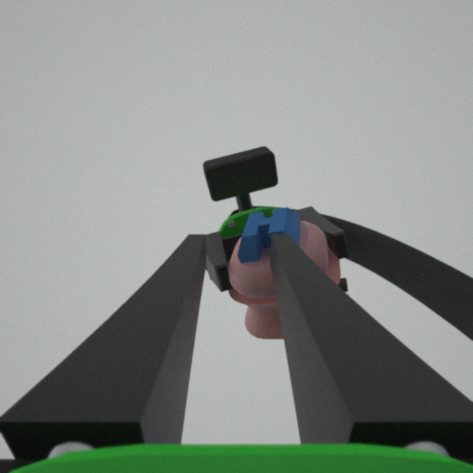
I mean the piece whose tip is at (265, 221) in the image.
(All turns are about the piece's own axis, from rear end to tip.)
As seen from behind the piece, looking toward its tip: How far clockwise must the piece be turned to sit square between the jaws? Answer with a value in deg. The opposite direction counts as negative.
+24
